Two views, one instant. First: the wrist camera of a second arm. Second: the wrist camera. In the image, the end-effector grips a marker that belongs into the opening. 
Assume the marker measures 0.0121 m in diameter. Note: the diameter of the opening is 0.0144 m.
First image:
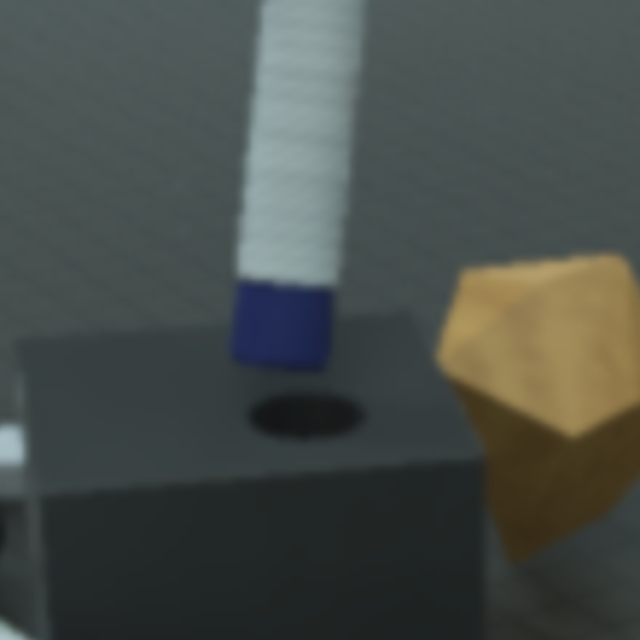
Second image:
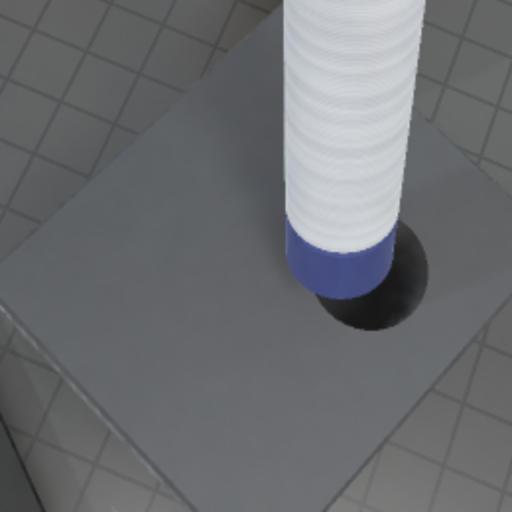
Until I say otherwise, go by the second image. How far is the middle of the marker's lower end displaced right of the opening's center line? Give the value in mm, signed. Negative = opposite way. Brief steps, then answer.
Leading end at (338, 255), opening at (368, 268)
Gap along the axis ≈ 5.2 mm
Pushed straight in, it lands at (331, 264)
Its miss has a component of 36.8 px left
Scale that way ≈ 8.35 px/mm
Offset = 36.8 / 8.35 = 4.4 mm
So: -4.4

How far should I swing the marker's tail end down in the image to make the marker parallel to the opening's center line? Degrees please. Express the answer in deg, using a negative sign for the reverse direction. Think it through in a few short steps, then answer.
Leading end at (338, 255)
30 mm back along its center line: (348, 88)
If it were straight, that would be at (391, 190)
The difference has a component of 107.5 px up in the image
At about 10.48 px/mm, that's 107.5 / 10.48 = 10.3 mm
Its tail end leans asin(10.3 / 30) = 20° that way, so its leading end points down in the image
So: 20
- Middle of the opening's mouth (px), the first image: (306, 415)
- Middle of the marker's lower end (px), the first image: (278, 367)
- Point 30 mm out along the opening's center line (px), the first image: (300, 183)
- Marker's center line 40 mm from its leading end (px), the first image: (311, 38)
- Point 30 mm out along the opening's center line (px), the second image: (426, 210)
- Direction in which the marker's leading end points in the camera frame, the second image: [0.01, 0.67, 0.74]
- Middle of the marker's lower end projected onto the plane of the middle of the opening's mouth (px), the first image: (279, 406)
